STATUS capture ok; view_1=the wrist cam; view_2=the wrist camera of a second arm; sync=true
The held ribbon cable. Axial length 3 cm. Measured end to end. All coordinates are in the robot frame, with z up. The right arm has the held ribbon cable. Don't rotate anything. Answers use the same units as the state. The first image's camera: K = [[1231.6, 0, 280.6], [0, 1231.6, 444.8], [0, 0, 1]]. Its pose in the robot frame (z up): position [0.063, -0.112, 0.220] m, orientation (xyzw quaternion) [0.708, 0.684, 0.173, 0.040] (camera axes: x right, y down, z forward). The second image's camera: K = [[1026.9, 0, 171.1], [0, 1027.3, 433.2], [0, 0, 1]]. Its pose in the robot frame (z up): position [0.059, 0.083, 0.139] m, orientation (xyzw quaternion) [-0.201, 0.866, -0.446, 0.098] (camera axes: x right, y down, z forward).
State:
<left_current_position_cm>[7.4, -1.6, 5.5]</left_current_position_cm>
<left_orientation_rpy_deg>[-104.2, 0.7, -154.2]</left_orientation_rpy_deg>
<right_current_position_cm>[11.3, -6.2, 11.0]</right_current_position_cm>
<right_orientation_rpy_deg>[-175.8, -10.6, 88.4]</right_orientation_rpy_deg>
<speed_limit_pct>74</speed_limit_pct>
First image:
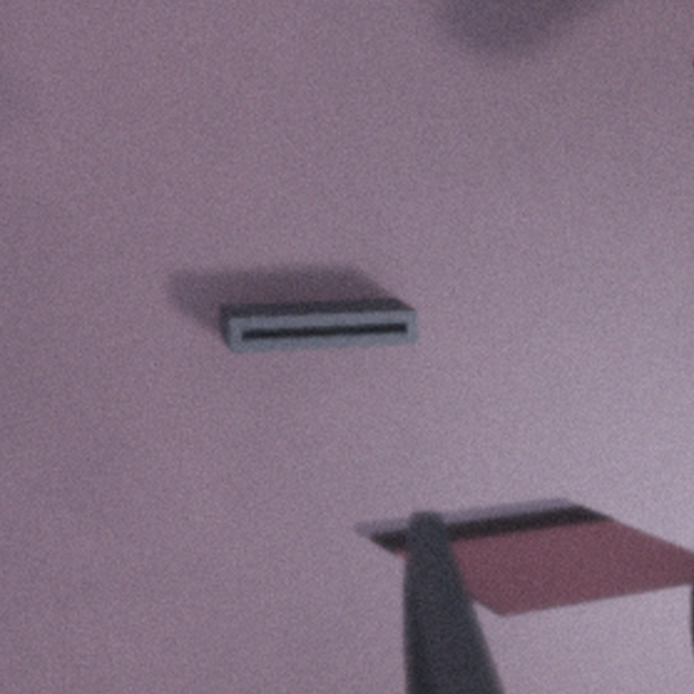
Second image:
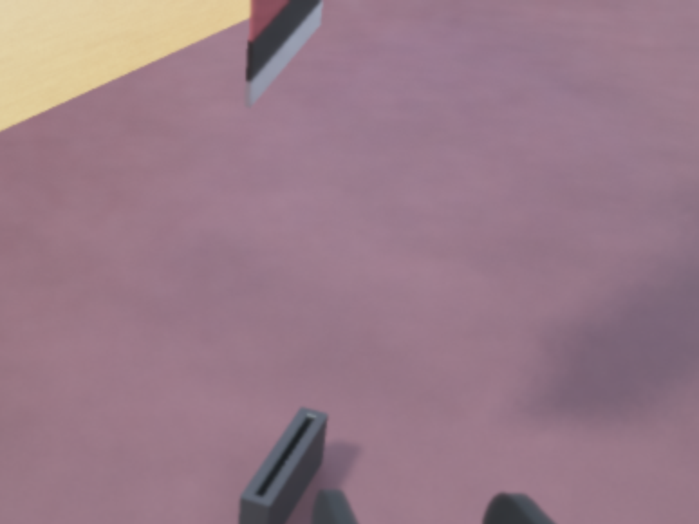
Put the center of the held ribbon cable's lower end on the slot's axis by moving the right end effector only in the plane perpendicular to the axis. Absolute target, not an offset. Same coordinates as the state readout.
[10.7, -6.2, 11.0]
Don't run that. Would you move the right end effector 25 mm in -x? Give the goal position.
[8.8, -6.2, 11.0]
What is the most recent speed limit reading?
74%
